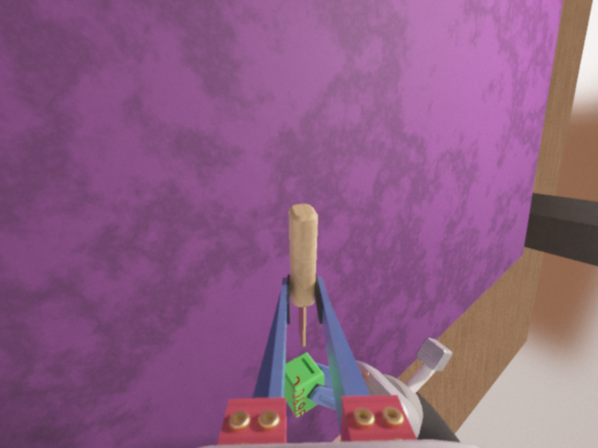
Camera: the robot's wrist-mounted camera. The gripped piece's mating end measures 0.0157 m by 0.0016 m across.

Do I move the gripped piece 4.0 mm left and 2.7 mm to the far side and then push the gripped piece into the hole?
No. That move goes the wrong way. Swing the gripped piece's tail end 2.2° left and 4.6° to the far side, pivoting on its leading end. Twist it 18.9° counterclockwise, as seen from its tail end. Shift the gripped piece 4.0 mm right and 2.7 mm to the far side. Then slide it straight in.

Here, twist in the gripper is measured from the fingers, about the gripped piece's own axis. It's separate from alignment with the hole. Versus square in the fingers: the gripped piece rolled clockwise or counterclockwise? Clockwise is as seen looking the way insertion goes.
counterclockwise

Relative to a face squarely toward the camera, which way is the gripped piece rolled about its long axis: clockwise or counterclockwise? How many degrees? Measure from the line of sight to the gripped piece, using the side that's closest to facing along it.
counterclockwise, 13.9°

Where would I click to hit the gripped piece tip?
(301, 344)

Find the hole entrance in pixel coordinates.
(307, 365)

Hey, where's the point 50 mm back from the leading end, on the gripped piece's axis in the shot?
(302, 296)

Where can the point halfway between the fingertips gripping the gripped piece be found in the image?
(302, 283)

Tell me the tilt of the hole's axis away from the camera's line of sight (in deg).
38.0°

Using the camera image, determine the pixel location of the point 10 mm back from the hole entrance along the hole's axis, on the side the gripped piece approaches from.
(307, 357)

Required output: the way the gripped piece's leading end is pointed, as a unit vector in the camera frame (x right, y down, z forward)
[0.00, 0.87, 0.50]

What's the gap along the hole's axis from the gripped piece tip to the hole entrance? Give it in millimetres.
27.3 mm

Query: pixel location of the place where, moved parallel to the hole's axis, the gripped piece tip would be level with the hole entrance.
(302, 368)
